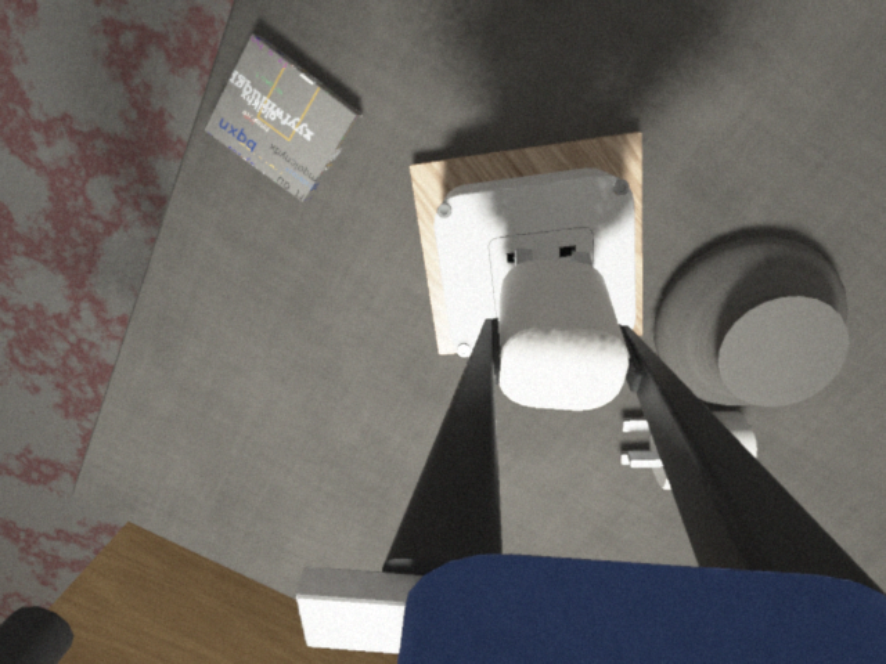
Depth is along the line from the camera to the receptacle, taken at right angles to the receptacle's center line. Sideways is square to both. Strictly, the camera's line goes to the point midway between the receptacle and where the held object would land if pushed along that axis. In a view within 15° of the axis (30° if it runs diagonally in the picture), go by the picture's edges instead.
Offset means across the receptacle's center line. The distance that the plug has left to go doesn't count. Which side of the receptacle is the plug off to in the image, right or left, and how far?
Right, 2.2 mm
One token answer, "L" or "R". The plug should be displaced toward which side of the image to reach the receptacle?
L
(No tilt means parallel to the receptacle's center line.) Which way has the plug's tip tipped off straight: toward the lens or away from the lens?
Toward the lens, by 12°.
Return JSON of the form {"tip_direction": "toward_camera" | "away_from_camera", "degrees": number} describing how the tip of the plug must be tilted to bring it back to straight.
{"tip_direction": "away_from_camera", "degrees": 12}
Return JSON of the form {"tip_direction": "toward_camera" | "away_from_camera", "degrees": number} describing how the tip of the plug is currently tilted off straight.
{"tip_direction": "toward_camera", "degrees": 12}
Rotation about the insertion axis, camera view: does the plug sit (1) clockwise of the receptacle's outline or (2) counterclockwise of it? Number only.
1
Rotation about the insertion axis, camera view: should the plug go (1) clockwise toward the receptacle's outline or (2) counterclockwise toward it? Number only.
2
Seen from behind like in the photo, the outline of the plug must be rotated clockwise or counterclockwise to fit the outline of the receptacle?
counterclockwise
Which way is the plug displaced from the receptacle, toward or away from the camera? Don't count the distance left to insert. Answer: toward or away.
toward
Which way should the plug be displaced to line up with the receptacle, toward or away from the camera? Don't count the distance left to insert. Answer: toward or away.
away
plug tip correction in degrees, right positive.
-5
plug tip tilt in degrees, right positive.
5
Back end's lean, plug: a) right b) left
b
